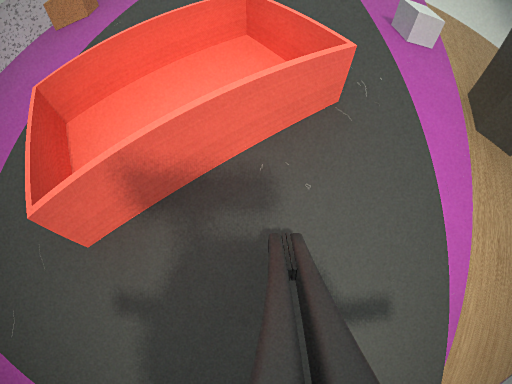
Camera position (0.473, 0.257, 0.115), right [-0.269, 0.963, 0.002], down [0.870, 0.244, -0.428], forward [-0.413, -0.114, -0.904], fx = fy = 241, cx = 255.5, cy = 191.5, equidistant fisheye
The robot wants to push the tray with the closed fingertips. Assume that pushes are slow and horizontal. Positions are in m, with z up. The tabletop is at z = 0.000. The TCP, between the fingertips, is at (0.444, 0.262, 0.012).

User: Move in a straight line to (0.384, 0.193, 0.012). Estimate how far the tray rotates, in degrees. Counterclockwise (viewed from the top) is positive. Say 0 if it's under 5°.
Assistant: 0

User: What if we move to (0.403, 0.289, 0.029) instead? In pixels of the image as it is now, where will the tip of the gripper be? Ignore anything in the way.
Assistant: (363, 156)

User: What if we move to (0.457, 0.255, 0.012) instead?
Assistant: (262, 261)

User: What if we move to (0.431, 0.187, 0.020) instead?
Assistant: (144, 165)

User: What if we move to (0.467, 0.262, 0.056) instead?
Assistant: (285, 278)

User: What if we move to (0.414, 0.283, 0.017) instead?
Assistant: (341, 185)

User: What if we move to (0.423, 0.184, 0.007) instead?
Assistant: (155, 164)

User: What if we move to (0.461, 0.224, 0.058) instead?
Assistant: (148, 213)
